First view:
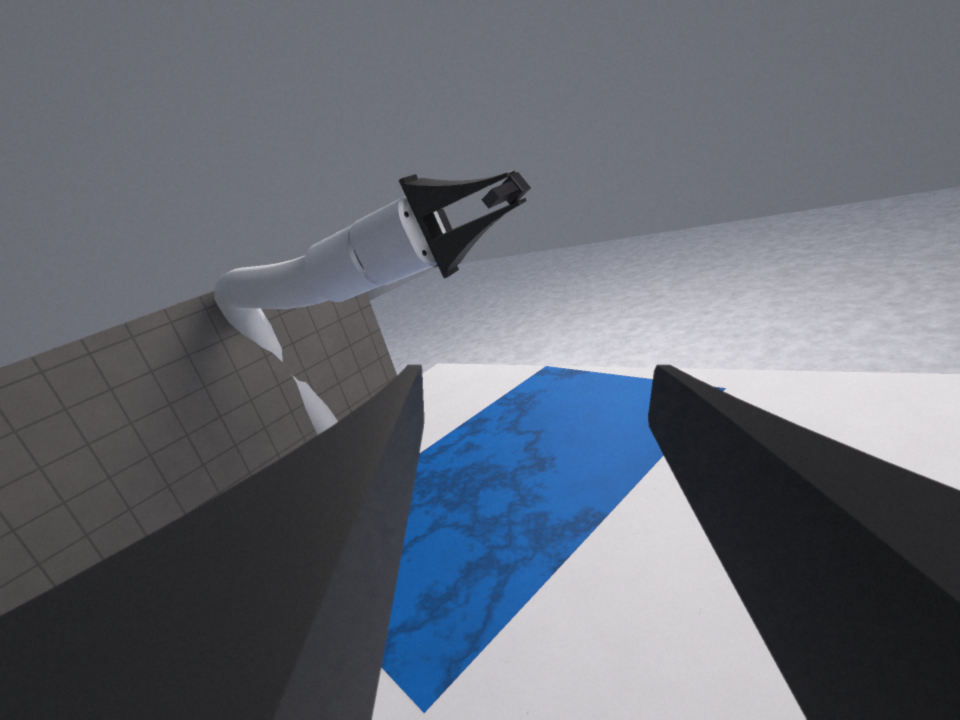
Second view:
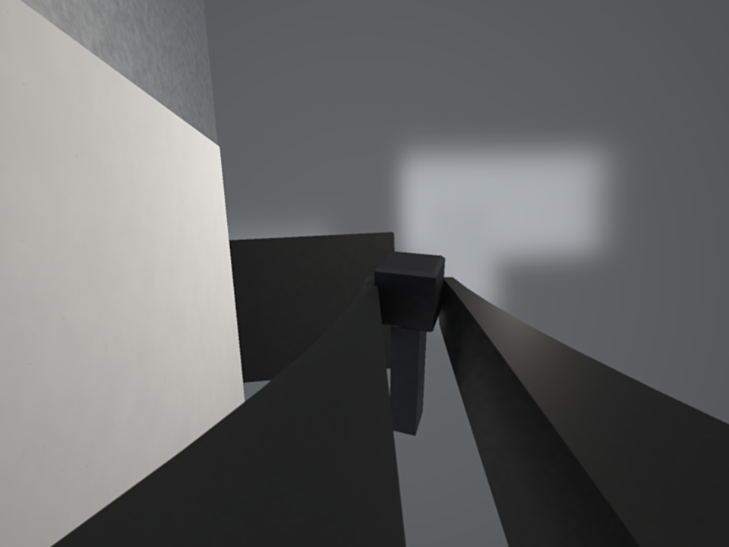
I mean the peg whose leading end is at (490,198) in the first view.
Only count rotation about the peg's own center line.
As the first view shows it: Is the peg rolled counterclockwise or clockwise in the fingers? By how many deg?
counterclockwise, 19°
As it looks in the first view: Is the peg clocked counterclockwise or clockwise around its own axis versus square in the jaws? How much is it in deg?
counterclockwise, 19°
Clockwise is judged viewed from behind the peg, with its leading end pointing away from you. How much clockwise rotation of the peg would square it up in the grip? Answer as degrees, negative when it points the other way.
-19
